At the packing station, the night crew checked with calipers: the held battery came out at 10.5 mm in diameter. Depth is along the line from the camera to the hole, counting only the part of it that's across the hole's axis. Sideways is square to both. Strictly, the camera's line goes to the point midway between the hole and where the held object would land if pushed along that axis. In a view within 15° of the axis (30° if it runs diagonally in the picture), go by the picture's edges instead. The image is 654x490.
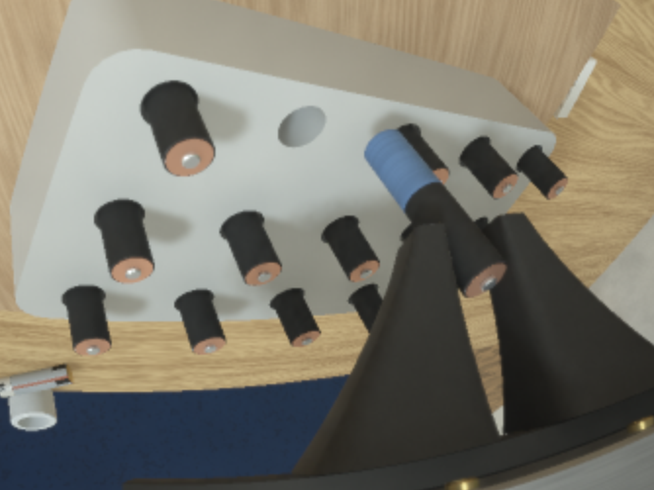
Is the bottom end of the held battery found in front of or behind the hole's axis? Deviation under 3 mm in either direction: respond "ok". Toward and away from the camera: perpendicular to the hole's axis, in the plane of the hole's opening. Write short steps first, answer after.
Leading end at [382, 145], hole at [302, 127]
Gap along the axis ≈ 11.7 mm
Pushed straight in, it lands at [360, 116]
Its miss has a component of 25.3 px away from the viewer
Scale that way ≈ 2.64 px/mm
Offset = 25.3 / 2.64 = 9.6 mm
Answer: Behind

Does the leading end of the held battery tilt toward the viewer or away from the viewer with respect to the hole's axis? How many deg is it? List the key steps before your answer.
If it were straight, the held battery would be seen about 54° from end-on
It's seen about 51° from end-on
Its back end leans 54 - 51 = 3° toward the viewer, so its leading end points away from the viewer
Answer: Away, 3°
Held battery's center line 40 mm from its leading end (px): [475, 266]
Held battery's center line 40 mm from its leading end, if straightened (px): [475, 270]
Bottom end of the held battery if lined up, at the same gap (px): [322, 158]
